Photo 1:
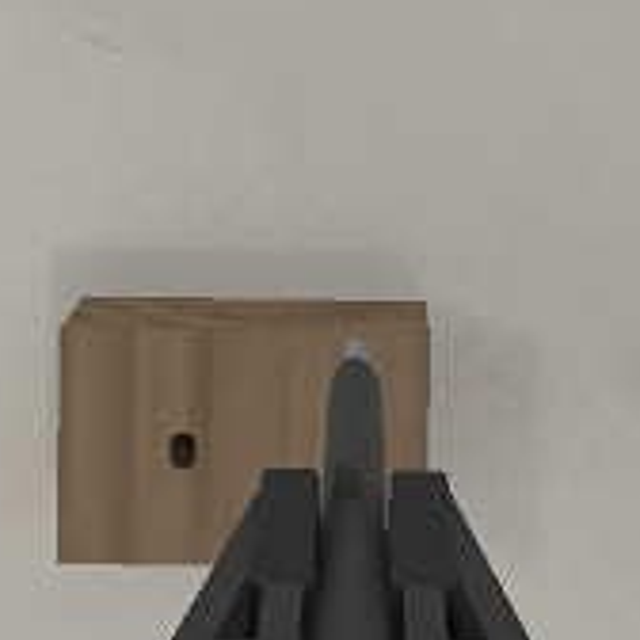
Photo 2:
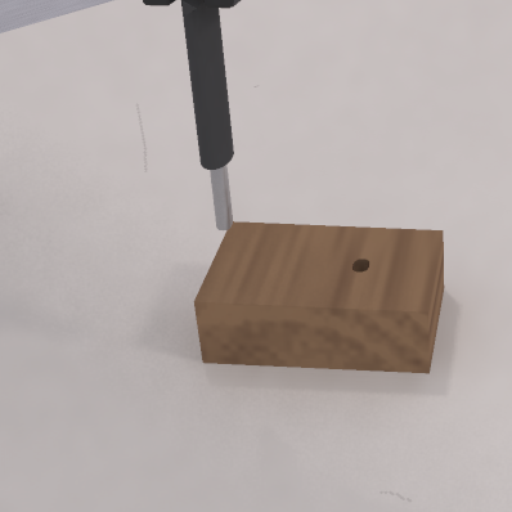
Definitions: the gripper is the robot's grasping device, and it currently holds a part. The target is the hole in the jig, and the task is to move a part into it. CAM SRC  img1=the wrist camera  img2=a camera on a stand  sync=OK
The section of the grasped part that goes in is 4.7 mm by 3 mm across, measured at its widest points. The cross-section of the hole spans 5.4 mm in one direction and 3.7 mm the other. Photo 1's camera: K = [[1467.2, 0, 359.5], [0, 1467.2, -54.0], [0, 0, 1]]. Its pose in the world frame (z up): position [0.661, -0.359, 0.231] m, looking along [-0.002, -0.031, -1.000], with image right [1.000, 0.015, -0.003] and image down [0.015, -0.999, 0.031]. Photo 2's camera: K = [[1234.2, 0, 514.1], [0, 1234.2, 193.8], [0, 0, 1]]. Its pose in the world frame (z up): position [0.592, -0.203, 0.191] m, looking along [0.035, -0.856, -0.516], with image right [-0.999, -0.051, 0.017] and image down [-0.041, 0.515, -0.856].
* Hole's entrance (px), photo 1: [182, 451]
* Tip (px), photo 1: [355, 356]
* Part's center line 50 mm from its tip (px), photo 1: [353, 553]
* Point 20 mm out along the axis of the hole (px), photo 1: [163, 511]
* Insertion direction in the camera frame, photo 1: [0.00, -0.03, 1.00]
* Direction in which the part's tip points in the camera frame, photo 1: [0.00, -0.07, 1.00]
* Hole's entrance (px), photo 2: [360, 265]
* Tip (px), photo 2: [224, 225]
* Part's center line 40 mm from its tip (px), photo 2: [204, 43]
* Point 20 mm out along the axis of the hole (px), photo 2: [356, 190]
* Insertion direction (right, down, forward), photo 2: [-0.02, 0.86, 0.52]
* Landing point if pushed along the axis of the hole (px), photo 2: [236, 314]
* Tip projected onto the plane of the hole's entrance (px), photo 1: [356, 305]
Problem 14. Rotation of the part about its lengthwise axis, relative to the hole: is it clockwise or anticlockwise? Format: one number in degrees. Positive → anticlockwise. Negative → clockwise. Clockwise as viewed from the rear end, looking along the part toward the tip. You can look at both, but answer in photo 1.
2
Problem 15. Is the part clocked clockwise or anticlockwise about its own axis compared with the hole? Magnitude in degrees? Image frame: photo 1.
Anticlockwise, 2°
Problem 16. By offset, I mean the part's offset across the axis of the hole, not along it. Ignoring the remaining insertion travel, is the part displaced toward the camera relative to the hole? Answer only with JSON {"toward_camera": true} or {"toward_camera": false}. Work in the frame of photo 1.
{"toward_camera": true}
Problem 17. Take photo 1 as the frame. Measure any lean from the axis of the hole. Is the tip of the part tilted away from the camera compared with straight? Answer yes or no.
no
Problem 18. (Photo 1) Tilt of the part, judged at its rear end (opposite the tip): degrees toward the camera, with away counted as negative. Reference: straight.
-2°
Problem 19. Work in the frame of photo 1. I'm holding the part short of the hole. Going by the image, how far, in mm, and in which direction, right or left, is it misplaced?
19.7 mm, right
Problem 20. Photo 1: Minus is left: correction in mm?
-19.7 mm
